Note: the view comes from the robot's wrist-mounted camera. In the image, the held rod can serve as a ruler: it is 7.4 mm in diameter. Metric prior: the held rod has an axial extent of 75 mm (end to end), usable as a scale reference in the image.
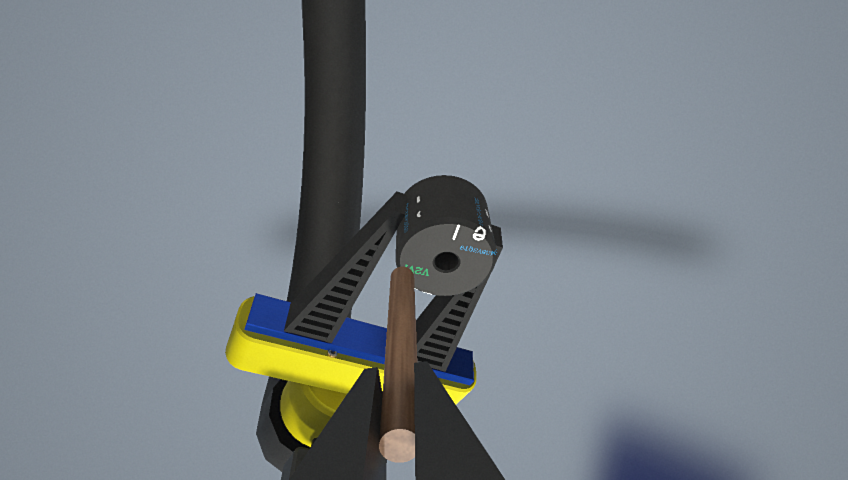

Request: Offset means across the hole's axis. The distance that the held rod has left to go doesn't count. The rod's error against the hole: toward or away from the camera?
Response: Toward
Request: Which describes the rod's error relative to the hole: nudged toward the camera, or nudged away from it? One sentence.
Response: It's nudged toward the camera.
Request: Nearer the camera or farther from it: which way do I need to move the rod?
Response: Farther from it.
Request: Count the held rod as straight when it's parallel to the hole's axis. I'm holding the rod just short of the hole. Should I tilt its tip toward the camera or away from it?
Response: Toward the camera.
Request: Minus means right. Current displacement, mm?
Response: 15.2 mm
